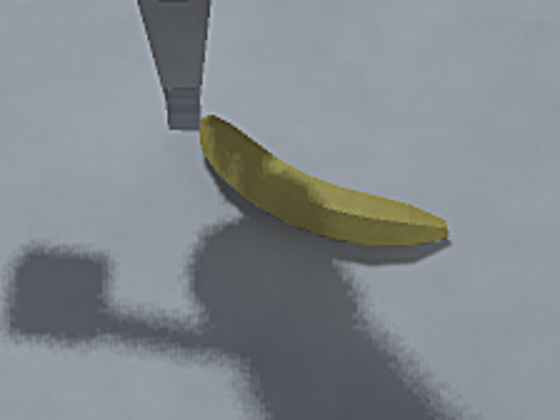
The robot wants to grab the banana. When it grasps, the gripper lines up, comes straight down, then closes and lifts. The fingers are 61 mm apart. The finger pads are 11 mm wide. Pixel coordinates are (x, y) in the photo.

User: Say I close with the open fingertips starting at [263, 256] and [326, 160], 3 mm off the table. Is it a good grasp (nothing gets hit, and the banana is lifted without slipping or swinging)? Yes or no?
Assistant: Yes
